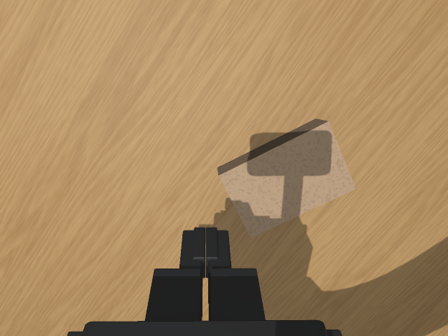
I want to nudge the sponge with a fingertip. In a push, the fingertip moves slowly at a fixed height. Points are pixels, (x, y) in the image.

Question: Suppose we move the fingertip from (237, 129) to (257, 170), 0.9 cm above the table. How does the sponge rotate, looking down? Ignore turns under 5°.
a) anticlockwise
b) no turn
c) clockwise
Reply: a
